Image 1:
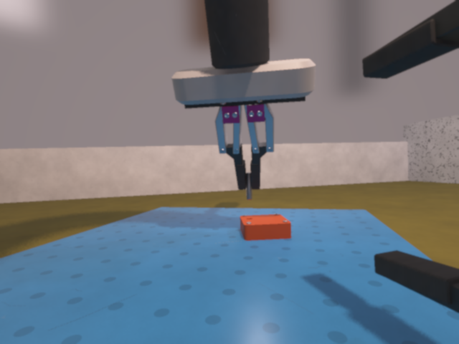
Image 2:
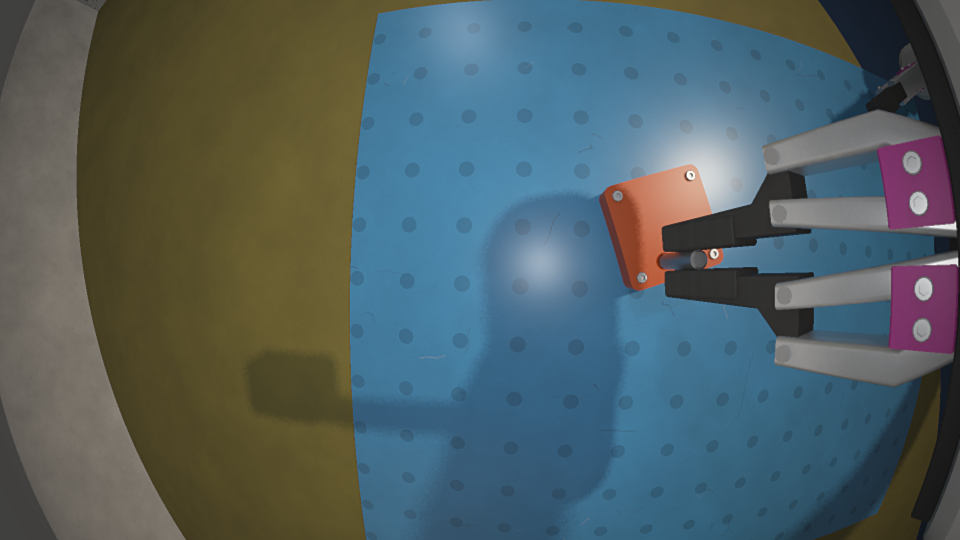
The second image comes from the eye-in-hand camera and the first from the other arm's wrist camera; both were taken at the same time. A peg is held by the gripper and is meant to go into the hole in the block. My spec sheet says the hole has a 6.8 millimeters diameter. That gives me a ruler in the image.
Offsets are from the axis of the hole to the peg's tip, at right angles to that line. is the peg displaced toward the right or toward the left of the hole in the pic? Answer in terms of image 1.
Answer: toward the right

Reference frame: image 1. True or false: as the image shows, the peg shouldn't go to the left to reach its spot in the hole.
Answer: False

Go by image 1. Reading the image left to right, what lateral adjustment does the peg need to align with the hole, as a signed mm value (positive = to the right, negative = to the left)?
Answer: -0.9 mm

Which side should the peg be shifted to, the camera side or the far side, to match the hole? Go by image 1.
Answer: The camera side, 6.3 mm.
